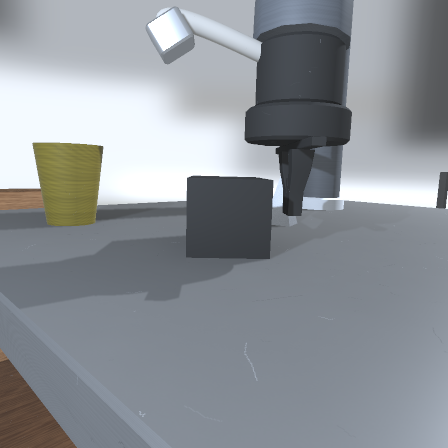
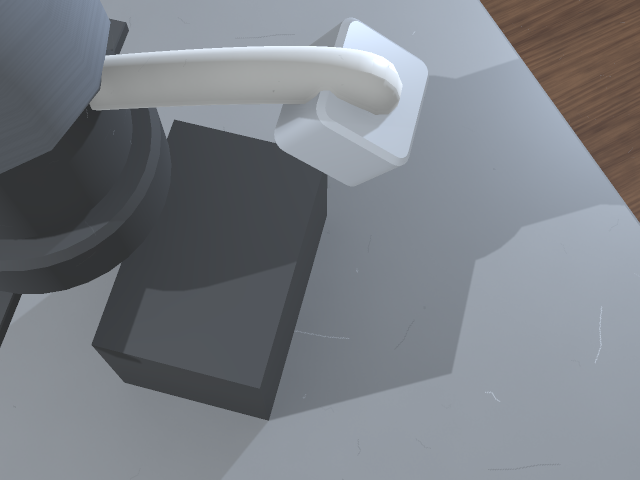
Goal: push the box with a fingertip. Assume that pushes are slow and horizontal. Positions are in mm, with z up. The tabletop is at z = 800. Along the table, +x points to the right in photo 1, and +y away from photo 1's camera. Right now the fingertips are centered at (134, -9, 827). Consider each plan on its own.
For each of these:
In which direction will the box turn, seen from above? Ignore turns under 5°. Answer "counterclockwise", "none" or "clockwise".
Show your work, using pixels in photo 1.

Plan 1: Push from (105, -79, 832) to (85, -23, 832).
Center of mass: (226, 211)
Path: (267, 218) to (233, 208)
Looking along the push, its line passes 1 mm right of the center of mass.
That leaves almost no lever to turn it.
Answer: none

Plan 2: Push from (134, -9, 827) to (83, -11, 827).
Center of mass: (226, 211)
Path: (291, 214) to (230, 212)
Looking along the push, its line passes 1 mm right of the center of mass.
That leaves almost no lever to turn it.
Answer: none

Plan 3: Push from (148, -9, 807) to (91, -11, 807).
Center of mass: (226, 211)
Path: (306, 238) to (239, 236)
The line of the push goes through the center of mass.
That leaves almost no lever to turn it.
Answer: none

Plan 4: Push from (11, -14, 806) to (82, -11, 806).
Center of mass: (226, 211)
Path: (142, 235) to (227, 237)
Looking along the push, its line passes 1 mm left of the center of mass.
That leaves almost no lever to turn it.
Answer: none

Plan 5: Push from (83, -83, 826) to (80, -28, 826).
Center of mass: (226, 211)
Path: (231, 228) to (227, 217)
The line of the push goes through the center of mass.
That leaves almost no lever to turn it.
Answer: none

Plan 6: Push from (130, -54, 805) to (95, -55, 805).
Center of mass: (226, 211)
Path: (296, 252) to (246, 251)
Looking along the push, its line passes 44 mm left of the center of mass.
Pushing on the left turns it clockwise.
Answer: clockwise

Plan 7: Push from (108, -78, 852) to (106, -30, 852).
Center of mass: (226, 211)
Path: (272, 187) to (261, 184)
Looking along the push, its line passes 25 mm right of the center of mass.
Pushing on the right turns it counterclockwise.
Answer: counterclockwise
